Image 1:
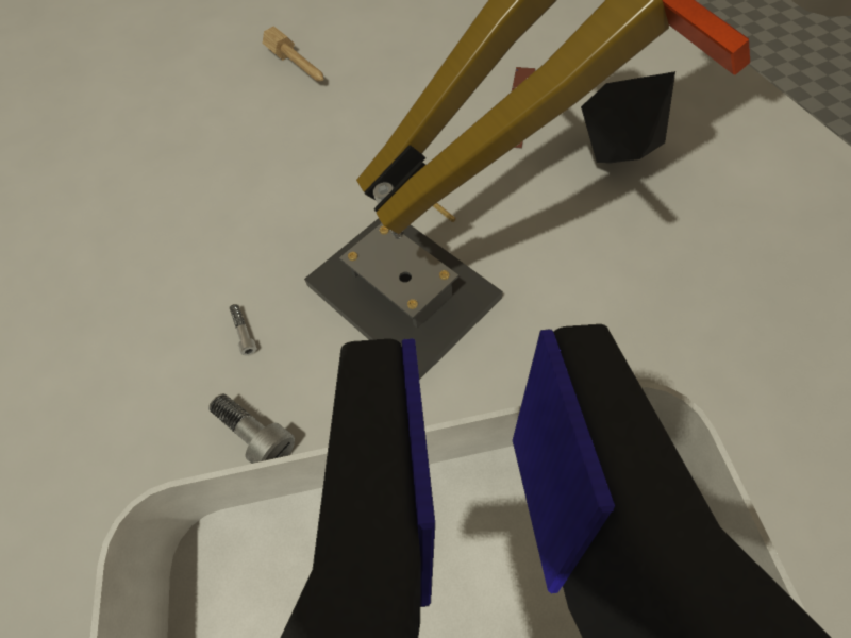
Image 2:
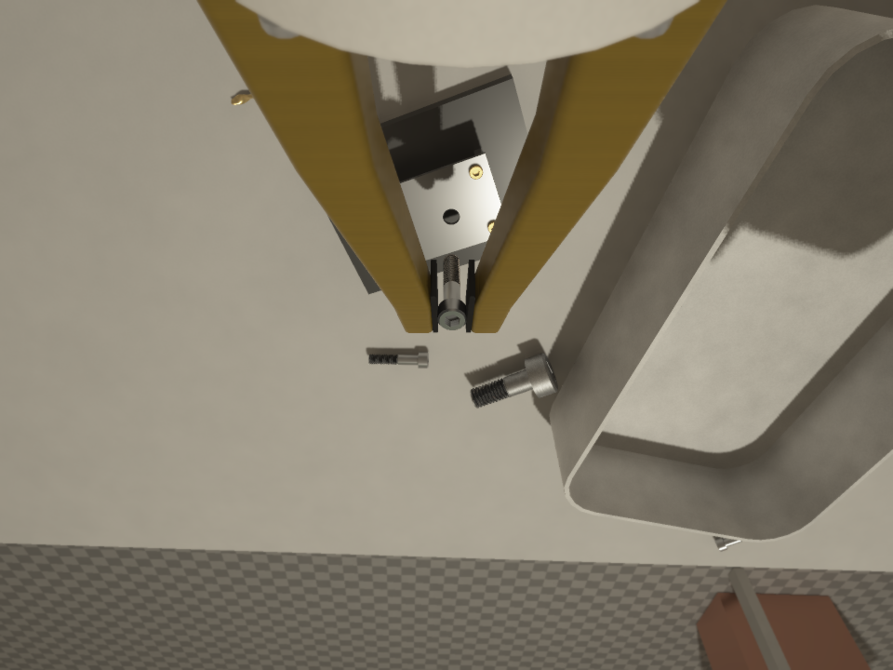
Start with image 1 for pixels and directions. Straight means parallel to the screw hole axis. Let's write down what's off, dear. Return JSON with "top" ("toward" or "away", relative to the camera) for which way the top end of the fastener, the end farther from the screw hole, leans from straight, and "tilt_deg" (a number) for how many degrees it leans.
{"top": "toward", "tilt_deg": 2}
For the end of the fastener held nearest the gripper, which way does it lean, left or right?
left
